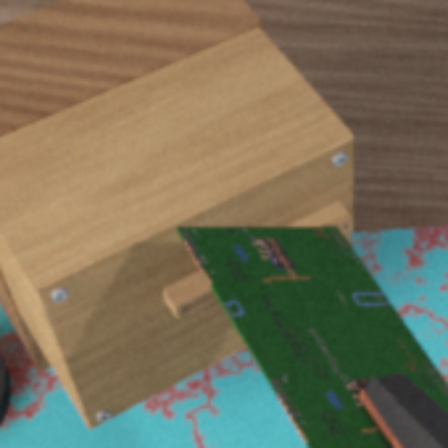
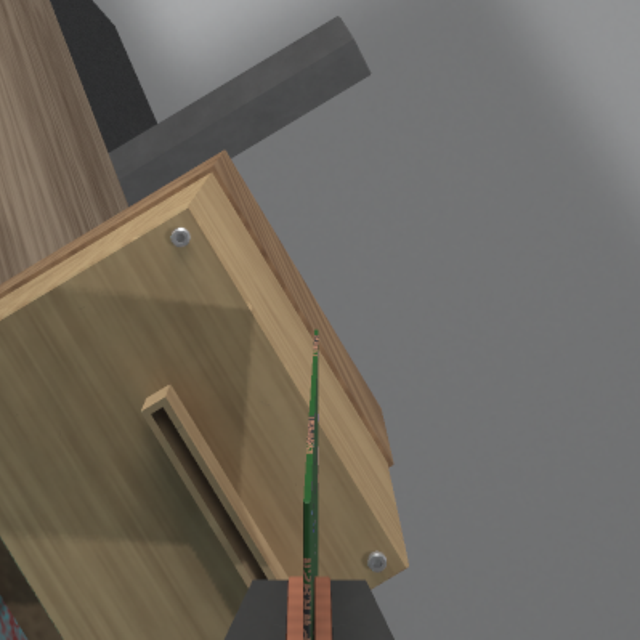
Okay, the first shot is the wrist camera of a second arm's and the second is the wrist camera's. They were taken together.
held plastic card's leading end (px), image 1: [260, 227]
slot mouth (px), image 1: [267, 267]
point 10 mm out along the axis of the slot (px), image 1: [285, 291]
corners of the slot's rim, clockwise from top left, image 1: [181, 308], [348, 223], [348, 230], [182, 314]
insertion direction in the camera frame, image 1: [-0.55, -0.70, 0.45]
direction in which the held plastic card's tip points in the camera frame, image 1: [-0.50, -0.73, 0.48]
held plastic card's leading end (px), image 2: [316, 455]
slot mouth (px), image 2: [222, 518]
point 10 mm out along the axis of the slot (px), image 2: [218, 543]
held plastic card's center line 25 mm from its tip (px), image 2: [314, 506]
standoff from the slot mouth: 4 mm
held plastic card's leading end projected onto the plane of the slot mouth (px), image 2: [316, 446]
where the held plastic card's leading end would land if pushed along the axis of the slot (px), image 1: [252, 216]

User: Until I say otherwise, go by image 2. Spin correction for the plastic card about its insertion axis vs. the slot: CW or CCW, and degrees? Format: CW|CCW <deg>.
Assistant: CCW 31

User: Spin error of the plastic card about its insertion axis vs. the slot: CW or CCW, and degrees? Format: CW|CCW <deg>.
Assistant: CW 31

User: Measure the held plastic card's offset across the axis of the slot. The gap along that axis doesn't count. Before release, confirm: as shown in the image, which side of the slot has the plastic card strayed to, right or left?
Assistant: Right

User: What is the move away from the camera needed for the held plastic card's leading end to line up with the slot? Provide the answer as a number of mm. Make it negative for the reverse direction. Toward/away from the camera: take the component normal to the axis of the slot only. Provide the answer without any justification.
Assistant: 17

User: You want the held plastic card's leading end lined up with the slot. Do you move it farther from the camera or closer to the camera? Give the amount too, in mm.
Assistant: 17 mm farther

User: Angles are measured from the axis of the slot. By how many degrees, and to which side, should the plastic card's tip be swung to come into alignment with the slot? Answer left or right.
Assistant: 2 degrees, left

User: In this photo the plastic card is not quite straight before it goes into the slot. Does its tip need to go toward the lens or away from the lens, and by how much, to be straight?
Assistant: Toward the lens, 3°

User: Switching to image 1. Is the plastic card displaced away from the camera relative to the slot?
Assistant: No

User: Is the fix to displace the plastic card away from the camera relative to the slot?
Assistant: Yes
